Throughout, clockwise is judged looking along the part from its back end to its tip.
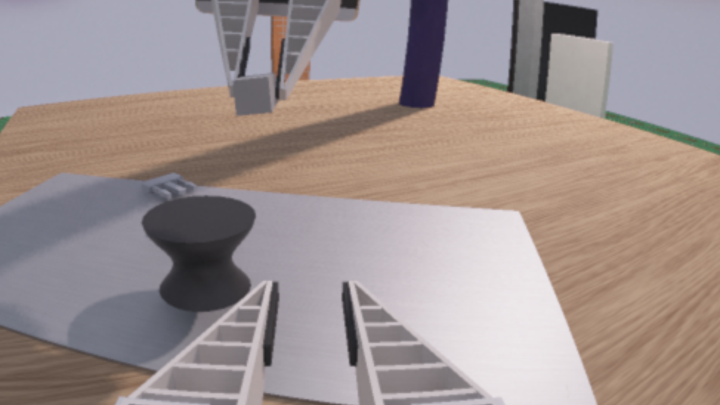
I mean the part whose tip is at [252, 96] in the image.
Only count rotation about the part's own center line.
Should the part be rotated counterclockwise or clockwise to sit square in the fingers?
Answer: Counterclockwise
